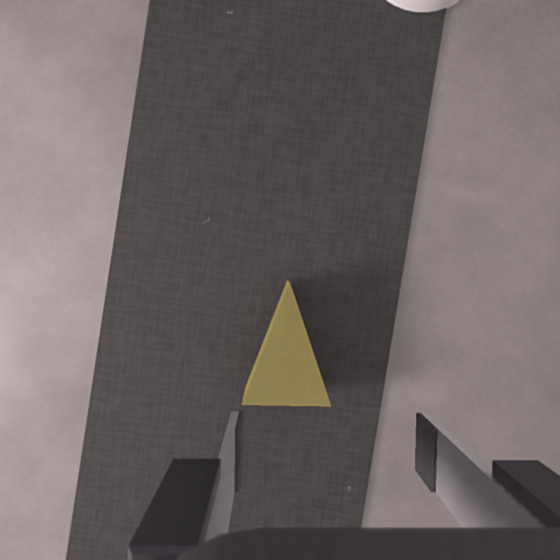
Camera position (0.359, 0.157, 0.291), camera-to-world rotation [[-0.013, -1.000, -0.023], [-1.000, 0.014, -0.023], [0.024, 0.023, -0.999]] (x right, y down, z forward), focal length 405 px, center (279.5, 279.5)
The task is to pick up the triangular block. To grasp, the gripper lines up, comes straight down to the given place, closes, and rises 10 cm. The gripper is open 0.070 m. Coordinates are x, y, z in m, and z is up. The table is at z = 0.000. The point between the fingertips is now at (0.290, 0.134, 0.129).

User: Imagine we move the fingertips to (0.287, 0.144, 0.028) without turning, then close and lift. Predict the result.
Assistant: It's held firmly, and lifts cleanly.

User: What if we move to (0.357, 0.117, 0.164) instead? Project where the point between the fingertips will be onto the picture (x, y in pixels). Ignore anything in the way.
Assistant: (396, 274)

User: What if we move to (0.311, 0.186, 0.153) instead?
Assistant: (188, 412)
